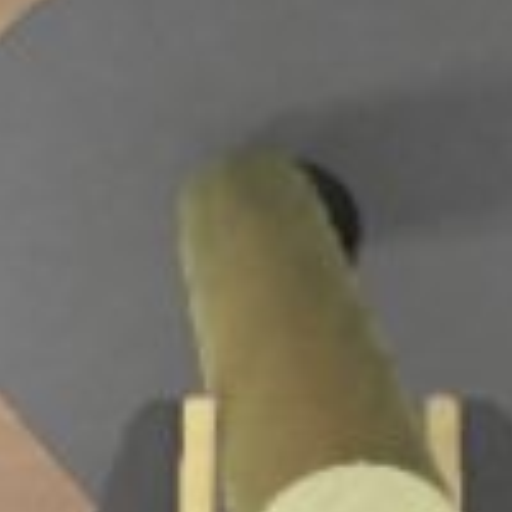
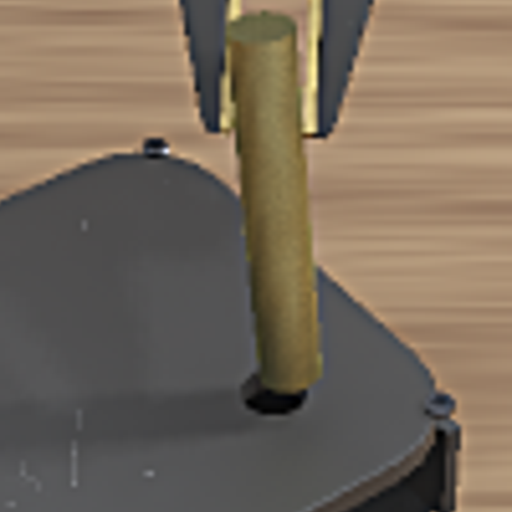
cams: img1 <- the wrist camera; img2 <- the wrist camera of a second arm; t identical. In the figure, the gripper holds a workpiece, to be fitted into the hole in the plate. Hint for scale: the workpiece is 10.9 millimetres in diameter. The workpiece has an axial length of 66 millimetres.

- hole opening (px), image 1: (288, 235)
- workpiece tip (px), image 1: (250, 220)
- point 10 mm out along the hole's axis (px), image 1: (291, 252)
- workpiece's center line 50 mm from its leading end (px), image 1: (321, 453)
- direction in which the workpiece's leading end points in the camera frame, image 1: [-0.11, -0.40, 0.91]
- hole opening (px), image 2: (273, 391)
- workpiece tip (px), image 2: (290, 372)
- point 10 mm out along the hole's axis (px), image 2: (272, 350)
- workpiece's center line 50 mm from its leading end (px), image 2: (268, 117)
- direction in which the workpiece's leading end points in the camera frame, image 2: [0.03, 0.80, 0.60]
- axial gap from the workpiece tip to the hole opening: 7 mm
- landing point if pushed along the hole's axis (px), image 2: (290, 400)
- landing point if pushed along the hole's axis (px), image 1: (249, 209)
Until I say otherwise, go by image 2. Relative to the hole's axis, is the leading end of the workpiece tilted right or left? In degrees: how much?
right, 3 degrees
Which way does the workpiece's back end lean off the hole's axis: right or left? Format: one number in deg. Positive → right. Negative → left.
-3
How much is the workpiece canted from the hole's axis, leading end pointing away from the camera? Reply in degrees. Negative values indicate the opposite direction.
-7
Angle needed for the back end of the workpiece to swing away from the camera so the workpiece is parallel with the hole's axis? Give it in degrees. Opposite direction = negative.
-7
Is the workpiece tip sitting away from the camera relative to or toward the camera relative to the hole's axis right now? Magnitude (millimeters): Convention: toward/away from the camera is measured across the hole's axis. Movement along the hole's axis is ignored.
toward, 2 mm
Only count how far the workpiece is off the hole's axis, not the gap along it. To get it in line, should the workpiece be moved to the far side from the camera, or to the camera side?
To the far side from the camera, 2 mm.
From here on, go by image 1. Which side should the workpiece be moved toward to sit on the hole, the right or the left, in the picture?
right
